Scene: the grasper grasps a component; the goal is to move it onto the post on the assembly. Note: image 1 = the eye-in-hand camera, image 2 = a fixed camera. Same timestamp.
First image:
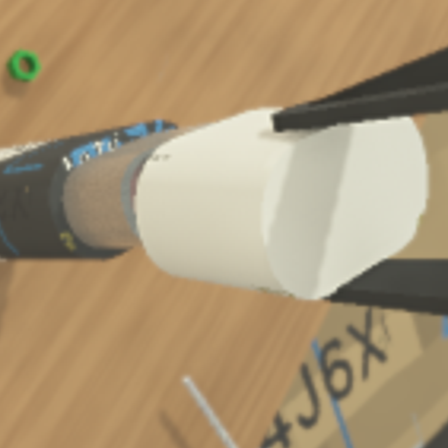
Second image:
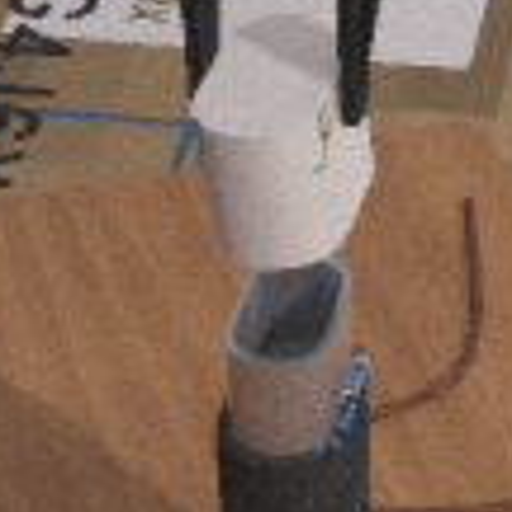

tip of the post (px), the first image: (194, 182)
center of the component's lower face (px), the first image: (225, 190)
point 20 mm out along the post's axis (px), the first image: (254, 176)
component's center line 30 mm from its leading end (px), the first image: (342, 197)
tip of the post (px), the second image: (288, 307)
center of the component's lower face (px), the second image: (295, 204)
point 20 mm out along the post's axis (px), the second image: (285, 229)
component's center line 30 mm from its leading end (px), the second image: (275, 82)
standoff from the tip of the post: 20.1 mm
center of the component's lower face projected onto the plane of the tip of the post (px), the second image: (298, 282)
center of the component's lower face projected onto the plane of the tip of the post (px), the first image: (165, 195)

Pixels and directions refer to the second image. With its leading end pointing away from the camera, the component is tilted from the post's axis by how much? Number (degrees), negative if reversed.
-1.2

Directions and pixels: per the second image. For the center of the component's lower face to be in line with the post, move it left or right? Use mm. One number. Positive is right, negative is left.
-2.3

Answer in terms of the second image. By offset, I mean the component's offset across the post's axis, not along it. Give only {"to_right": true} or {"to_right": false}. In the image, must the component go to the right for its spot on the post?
{"to_right": false}

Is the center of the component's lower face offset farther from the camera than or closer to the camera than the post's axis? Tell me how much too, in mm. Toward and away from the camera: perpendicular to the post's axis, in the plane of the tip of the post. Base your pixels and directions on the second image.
farther, 8.4 mm

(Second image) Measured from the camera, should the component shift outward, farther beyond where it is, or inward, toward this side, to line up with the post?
Inward

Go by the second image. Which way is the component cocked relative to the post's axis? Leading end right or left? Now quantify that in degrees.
right, 6.1°

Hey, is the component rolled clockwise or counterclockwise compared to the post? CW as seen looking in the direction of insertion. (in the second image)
clockwise
